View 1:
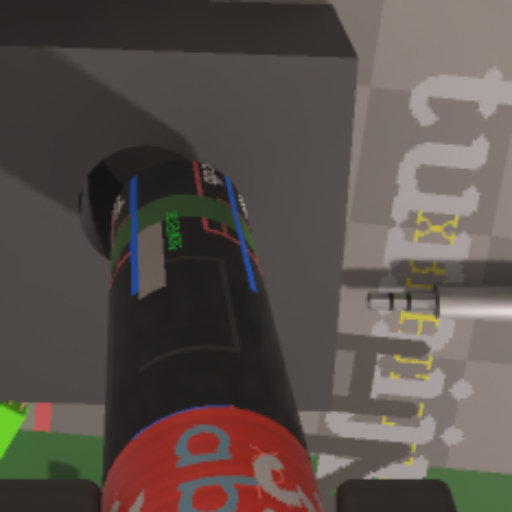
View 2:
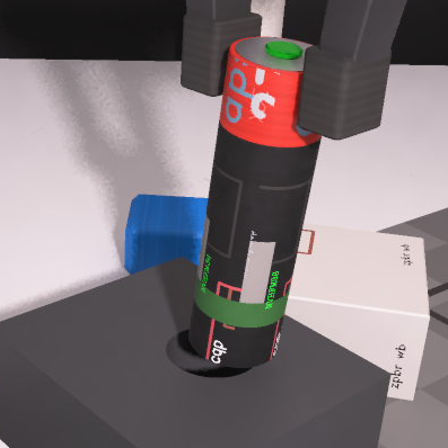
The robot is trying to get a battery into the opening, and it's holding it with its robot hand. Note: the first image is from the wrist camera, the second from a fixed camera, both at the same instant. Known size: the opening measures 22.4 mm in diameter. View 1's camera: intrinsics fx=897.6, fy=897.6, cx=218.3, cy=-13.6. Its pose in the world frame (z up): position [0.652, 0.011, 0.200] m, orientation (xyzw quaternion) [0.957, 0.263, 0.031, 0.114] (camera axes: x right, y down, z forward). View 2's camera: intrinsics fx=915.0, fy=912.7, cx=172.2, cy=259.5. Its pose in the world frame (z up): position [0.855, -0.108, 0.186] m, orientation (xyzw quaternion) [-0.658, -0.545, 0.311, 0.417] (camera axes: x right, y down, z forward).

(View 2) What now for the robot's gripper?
Tilt the battery's rear end 3.9 degrees left and 4.1 degrees to the far side, pivoting on its tip. Move the battery 5 mm left and 3 mm to the far side. Then guide it straight in.
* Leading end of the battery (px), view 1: (178, 220)
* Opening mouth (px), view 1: (147, 209)
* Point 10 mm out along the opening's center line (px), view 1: (141, 241)
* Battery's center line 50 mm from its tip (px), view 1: (205, 461)
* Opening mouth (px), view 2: (212, 351)
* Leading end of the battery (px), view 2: (232, 341)
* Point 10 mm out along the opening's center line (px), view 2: (215, 315)
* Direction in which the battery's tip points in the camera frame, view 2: [-0.11, 0.84, 0.52]
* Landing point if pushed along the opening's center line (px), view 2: (231, 359)
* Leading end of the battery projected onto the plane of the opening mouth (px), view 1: (180, 205)
